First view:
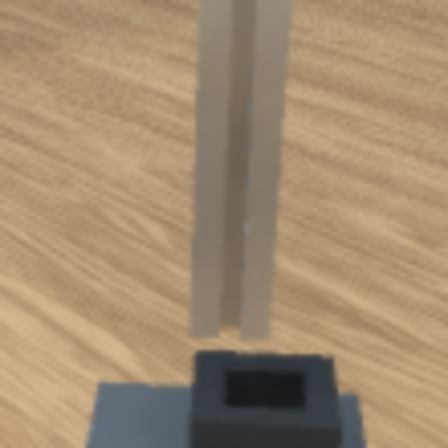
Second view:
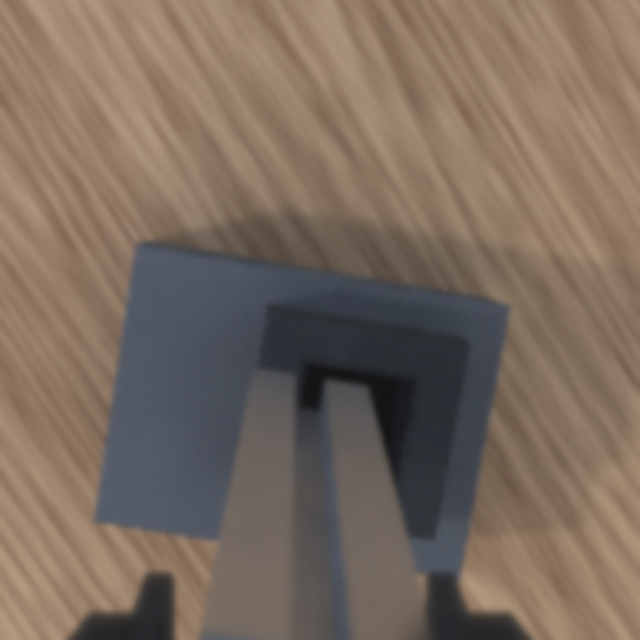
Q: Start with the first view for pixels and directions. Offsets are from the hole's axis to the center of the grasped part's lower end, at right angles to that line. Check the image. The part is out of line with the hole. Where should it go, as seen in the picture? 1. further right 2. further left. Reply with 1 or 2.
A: 1
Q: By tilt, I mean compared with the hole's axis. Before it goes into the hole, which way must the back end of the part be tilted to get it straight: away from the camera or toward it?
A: The back end must be tilted 3° away from the camera.
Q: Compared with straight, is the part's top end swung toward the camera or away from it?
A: The top end is swung toward the camera.
